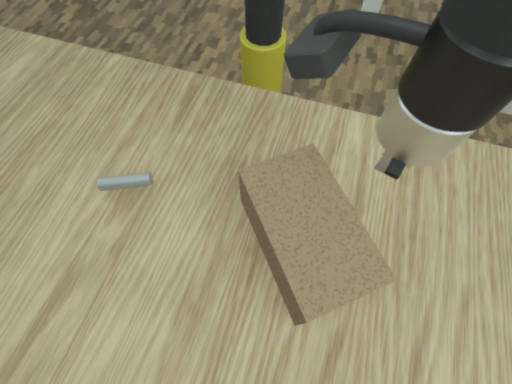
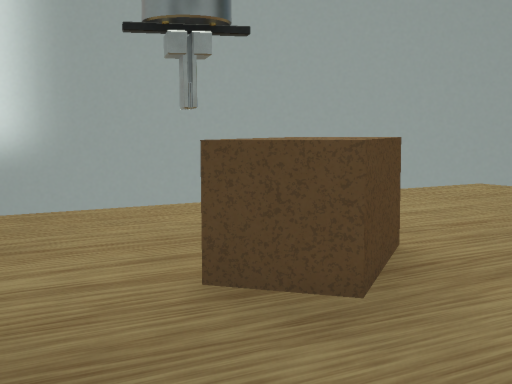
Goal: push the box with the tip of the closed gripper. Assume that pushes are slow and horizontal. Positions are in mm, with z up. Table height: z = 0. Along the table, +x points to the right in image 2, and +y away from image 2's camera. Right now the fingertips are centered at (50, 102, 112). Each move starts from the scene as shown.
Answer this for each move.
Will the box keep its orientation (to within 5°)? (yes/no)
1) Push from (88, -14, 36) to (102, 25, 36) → yes
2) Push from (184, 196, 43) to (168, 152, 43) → yes
